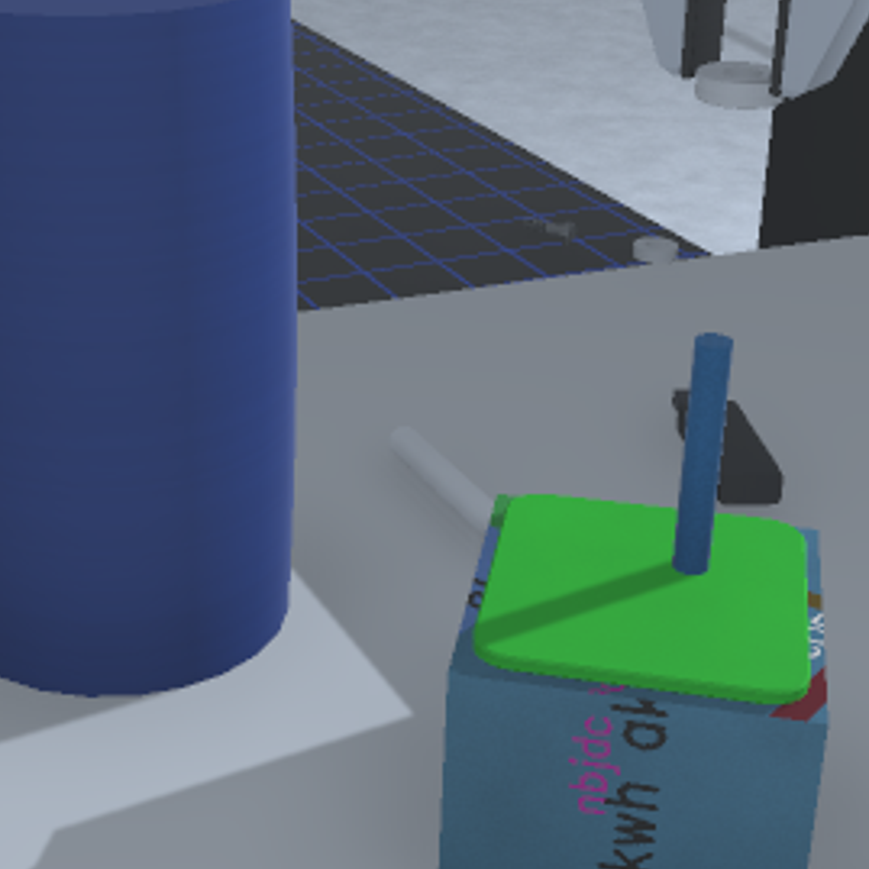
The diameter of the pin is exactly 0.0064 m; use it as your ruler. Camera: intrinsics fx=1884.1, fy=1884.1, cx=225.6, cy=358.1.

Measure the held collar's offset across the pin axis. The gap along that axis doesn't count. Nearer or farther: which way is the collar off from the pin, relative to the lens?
Farther
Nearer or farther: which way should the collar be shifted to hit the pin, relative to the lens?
Nearer
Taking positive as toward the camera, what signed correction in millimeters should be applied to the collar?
+6 mm
